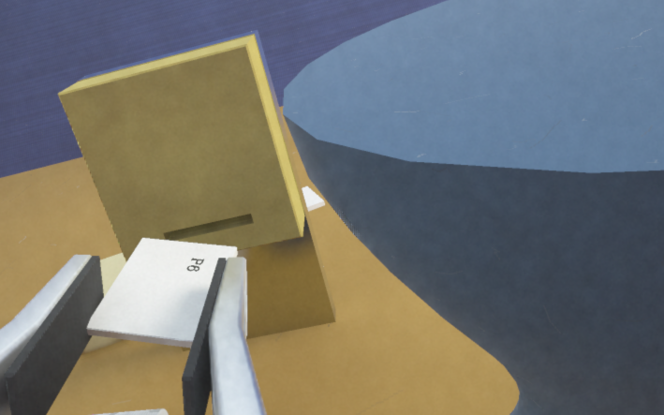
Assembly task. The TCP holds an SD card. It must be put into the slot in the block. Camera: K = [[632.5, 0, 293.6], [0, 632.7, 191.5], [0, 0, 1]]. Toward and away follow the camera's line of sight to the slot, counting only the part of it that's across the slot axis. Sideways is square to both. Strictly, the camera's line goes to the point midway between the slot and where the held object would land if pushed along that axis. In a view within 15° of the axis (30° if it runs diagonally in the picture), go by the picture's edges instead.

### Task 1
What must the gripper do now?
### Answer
Swing the SD card's back end 2.6° to the right and 11.6° nearer to the camera, pivoting on its leading end. Twist it 15.2° anticlockwise, as seen from its back end. Move the SD card 2.5 mm to the right and 1.1 mm further from the camera. Then guide it straight in.
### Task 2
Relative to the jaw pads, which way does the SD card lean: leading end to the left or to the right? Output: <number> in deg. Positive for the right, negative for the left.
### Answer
8.9
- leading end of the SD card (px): [189, 245]
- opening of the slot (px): [208, 228]
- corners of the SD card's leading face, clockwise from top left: [142, 237], [237, 246], [237, 253], [144, 244]
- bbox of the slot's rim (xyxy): [163, 213, 253, 242]
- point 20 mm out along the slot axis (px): [193, 264]
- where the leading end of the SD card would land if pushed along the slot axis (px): [200, 221]
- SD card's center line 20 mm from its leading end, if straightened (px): [170, 287]
